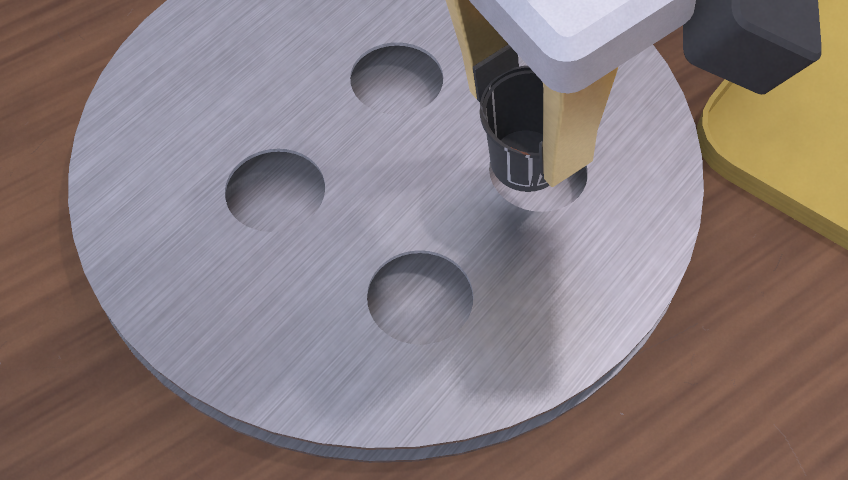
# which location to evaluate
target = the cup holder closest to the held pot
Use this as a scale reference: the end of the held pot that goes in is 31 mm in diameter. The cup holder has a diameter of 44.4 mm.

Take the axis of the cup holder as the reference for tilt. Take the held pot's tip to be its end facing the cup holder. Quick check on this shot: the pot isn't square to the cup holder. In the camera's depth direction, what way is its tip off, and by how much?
Away from the camera, 4.2°
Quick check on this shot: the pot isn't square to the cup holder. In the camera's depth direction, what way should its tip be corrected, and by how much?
Toward the camera, 4.2°
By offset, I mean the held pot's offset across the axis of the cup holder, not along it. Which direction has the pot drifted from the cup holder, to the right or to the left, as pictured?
It has drifted to the left.
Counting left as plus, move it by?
-6 mm
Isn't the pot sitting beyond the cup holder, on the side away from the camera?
No
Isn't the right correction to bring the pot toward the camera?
No
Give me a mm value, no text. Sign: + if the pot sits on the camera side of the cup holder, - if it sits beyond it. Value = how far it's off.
11
